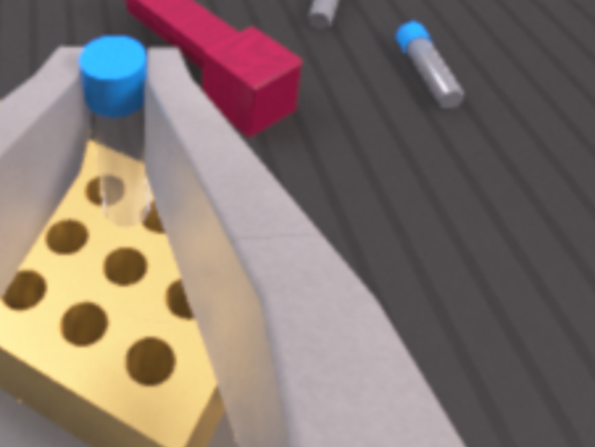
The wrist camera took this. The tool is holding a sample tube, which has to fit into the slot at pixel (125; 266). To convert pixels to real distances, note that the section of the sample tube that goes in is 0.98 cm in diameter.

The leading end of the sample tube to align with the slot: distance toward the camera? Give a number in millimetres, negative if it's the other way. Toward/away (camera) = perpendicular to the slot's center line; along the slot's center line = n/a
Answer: -12.7
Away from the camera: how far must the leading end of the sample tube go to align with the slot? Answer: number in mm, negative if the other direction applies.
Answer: 12.7
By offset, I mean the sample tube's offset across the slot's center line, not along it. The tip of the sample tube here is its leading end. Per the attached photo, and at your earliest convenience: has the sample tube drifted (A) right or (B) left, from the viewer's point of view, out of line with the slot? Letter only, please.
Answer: A
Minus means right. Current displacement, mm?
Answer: -1.2 mm
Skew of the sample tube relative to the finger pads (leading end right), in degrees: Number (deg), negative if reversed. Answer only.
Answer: 3
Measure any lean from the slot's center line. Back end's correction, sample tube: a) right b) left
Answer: a
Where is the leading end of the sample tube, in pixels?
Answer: [127, 209]
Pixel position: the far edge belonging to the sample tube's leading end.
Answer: [126, 193]
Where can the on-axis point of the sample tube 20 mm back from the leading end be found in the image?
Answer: [120, 144]
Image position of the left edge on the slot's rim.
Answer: [102, 267]
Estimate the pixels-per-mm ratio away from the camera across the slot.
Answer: 3.4
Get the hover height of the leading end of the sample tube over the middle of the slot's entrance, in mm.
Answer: 36.8 mm
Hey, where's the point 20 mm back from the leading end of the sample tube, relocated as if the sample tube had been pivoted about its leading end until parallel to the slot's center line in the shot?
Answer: [123, 141]
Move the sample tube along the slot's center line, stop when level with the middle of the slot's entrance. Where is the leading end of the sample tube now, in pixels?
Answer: [132, 311]
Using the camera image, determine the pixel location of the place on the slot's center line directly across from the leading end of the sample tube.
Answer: [119, 165]
